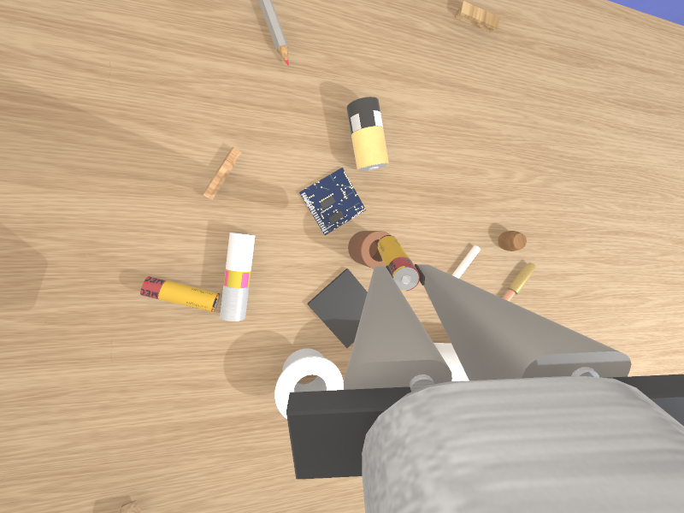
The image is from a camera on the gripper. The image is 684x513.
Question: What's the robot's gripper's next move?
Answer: Tilt the gripped battery's tail end 19° toward the top of the picture and 10° further from the camera, pivoting on its leading end. Move the gripped battery 4.6 mm toward the bottom of the picture and 4.6 mm further from the camera. Then slide it straight in.
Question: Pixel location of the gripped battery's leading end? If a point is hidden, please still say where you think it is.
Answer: (387, 245)
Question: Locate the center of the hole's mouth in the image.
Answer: (379, 250)
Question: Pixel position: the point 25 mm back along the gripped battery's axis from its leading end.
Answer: (395, 259)
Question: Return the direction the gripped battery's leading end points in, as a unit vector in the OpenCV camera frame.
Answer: [-0.02, -0.36, 0.93]
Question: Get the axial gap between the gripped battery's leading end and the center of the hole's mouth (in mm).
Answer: 23.9
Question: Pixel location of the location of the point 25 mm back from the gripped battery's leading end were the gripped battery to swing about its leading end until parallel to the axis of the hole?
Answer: (405, 247)
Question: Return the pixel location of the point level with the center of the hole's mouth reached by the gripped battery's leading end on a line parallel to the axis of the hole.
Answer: (374, 243)
